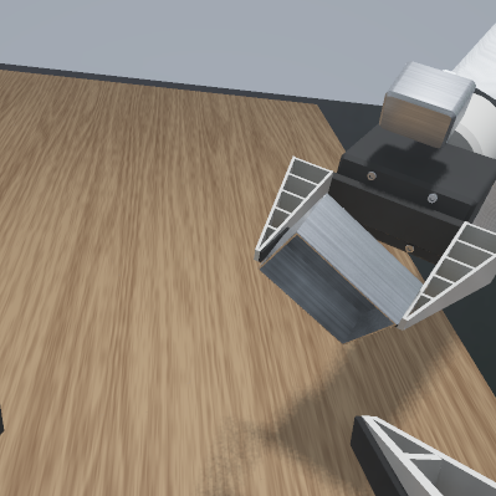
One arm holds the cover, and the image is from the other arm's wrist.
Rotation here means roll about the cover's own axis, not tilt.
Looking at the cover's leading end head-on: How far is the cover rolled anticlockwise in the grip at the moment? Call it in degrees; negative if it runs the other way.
-29

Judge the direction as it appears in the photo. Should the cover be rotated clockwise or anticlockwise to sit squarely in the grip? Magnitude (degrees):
29° anticlockwise

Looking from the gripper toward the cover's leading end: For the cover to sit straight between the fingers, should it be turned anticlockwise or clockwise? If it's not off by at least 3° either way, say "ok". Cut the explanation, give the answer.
Clockwise

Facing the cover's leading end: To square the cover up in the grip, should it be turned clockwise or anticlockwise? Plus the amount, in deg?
29° anticlockwise

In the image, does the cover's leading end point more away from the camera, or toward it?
Toward
